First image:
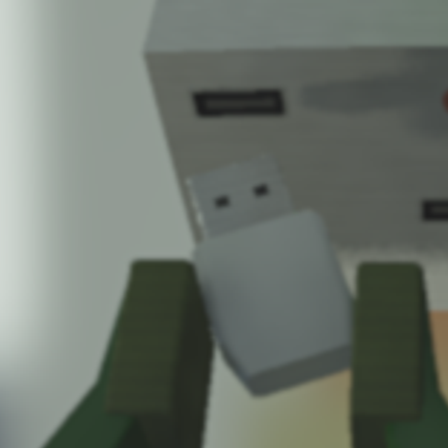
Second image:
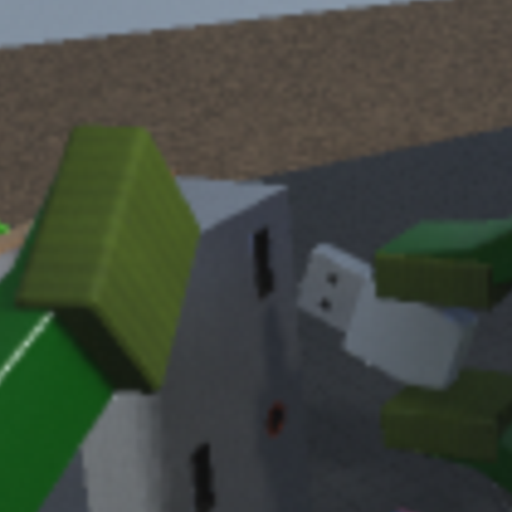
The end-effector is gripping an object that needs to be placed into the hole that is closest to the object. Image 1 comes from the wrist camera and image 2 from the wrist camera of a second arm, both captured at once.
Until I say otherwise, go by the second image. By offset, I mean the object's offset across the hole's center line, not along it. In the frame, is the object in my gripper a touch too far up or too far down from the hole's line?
down
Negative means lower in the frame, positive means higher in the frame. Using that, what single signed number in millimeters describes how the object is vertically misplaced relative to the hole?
-0.9 mm
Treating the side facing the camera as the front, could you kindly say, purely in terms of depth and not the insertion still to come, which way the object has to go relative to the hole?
Toward the back
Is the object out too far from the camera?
No
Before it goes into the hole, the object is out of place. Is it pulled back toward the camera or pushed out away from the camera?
Pulled back
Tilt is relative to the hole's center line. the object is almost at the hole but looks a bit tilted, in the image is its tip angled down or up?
its tip is angled up.
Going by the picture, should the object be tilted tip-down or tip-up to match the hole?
tip-down
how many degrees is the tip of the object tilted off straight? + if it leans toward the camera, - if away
+5°
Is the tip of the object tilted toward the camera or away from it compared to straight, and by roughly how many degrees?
Toward the camera, 5°
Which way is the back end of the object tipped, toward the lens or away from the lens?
Away from the lens
